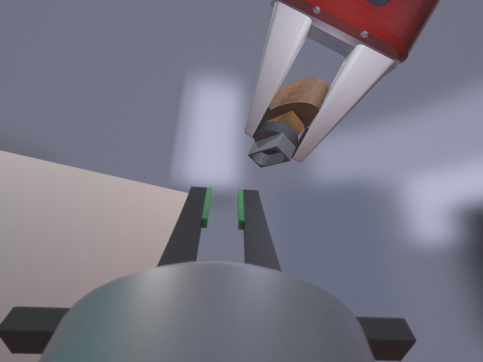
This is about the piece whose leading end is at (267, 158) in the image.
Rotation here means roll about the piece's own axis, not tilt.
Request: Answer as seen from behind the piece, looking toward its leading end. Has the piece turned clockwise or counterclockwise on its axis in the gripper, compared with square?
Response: Counterclockwise
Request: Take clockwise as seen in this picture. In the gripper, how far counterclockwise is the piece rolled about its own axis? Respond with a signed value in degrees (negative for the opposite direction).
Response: -32
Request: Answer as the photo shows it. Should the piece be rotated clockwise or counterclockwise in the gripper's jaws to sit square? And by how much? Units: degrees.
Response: 32° counterclockwise
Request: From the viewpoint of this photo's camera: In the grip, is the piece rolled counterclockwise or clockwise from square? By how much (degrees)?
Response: 32° clockwise
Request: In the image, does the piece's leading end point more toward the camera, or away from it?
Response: Toward
